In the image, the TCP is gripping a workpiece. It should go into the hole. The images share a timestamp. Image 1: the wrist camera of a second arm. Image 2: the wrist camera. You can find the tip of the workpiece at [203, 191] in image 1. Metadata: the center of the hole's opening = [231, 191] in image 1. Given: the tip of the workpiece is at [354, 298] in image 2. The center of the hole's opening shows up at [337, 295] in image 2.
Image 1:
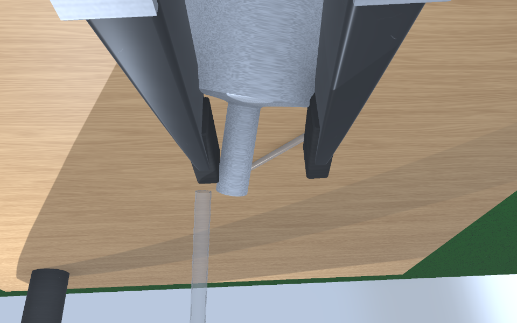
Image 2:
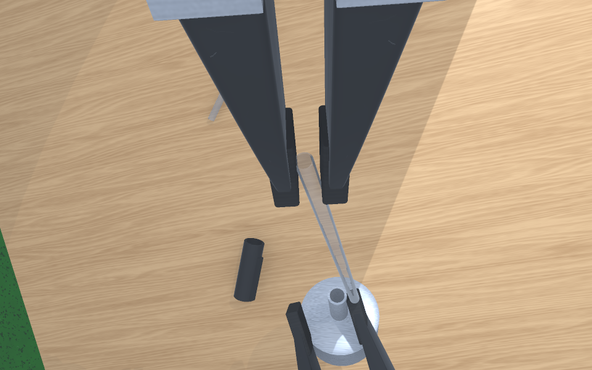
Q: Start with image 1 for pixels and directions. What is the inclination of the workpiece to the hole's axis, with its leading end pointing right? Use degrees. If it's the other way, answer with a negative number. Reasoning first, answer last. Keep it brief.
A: Leading end at [203, 191]
30 mm back along its center line: [199, 273]
If it were straight, that would be at [192, 270]
The difference has a component of 7.6 px right
At about 2.79 px/mm, that's 7.6 / 2.79 = 2.7 mm
Its rear end leans asin(2.7 / 30) = 5° that way, so its leading end points left
Answer: -5
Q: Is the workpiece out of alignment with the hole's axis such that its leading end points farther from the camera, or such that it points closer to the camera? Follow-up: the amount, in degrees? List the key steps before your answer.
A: Leading end at [203, 191]
30 mm back along its center line: [199, 273]
If it were straight, that would be at [192, 270]
The difference has a component of 3.7 px closer to the camera
At about 1.34 px/mm, that's 3.7 / 1.34 = 2.8 mm
Its rear end leans asin(2.8 / 30) = 5° that way, so its leading end points farther from the camera
Answer: 5 degrees farther
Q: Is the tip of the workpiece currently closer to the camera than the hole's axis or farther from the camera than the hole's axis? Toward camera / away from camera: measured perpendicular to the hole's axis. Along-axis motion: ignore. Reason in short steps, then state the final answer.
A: Image 1: leading end at [203, 191], hole at [231, 191]
Image 2: leading end at [354, 298], hole at [337, 295]
Let g be the gap along the axis, d the offset away from image 1's camera, and s the offset to the right in image 1
s ≈ -9.9 mm
In image 1 it looks 1.4 mm out along the axis: 0.96 g - 0.28 d - 0.01 s = 1.4
In image 2 it looks -2.7 mm out along the axis: 0.34 g + 0.94 d = -2.7
Solving: g = 0.5 mm, d = -3.0 mm
Answer: closer
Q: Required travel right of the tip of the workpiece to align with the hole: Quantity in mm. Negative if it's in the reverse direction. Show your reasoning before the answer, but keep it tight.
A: Leading end at [203, 191], hole at [231, 191]
Gap along the axis ≈ 0.5 mm
Pushed straight in, it lands at [203, 190]
Its miss has a component of 28.0 px left
Scale that way ≈ 2.84 px/mm
Offset = 28.0 / 2.84 = 9.9 mm
Answer: +9.9
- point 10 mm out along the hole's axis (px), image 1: [227, 217]
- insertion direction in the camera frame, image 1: [0.15, -0.97, -0.20]
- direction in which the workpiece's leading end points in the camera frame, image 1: [0.06, -0.99, -0.11]
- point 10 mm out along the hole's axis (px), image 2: [336, 289]
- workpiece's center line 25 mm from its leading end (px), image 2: [350, 287]
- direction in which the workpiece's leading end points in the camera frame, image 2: [0.20, 0.45, 0.87]
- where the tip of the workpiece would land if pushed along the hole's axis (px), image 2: [354, 298]
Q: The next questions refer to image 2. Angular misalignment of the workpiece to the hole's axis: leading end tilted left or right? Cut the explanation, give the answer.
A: right
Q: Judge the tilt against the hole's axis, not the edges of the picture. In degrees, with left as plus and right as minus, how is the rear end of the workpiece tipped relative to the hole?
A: +5°
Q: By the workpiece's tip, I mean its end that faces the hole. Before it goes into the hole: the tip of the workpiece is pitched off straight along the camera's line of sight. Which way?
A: Away from the lens
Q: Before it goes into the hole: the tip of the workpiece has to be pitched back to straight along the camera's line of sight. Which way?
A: Toward the lens
